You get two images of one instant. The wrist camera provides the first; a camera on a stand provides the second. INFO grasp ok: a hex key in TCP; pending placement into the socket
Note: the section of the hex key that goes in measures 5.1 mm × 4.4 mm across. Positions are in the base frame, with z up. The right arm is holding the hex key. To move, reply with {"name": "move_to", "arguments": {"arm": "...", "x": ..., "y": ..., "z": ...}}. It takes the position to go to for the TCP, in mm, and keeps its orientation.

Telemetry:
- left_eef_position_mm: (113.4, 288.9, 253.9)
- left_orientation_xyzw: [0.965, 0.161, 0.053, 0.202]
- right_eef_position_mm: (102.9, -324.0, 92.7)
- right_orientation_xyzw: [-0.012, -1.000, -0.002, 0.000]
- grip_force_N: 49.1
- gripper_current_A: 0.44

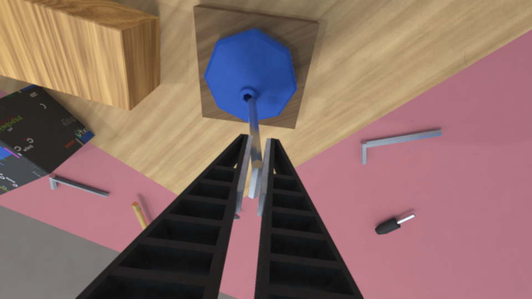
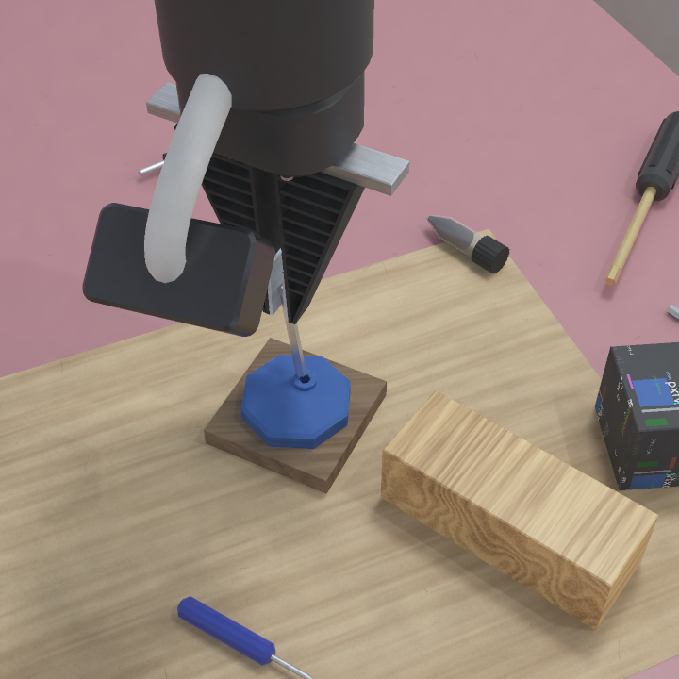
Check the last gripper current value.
0.44 A
